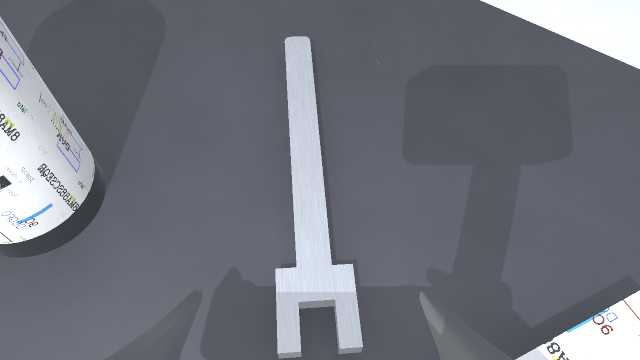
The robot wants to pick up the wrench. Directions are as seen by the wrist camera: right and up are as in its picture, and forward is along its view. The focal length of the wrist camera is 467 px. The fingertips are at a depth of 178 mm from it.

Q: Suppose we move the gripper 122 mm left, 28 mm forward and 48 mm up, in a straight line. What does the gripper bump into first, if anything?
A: The bottle

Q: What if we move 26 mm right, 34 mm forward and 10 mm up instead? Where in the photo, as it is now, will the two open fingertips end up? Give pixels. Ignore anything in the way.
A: (277, 253) and (460, 254)

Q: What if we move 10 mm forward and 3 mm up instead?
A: (208, 280) and (414, 281)

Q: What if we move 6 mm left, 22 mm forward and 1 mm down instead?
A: (201, 284) and (395, 285)
